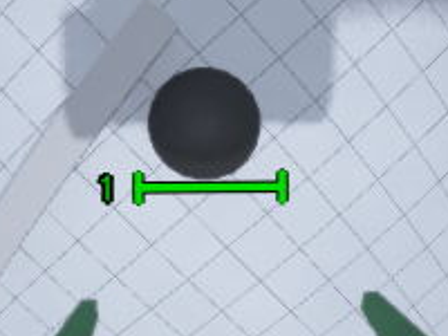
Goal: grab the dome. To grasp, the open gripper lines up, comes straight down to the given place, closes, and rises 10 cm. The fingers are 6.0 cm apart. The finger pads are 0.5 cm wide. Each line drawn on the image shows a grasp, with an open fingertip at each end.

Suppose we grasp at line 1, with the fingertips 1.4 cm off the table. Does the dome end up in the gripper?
No.
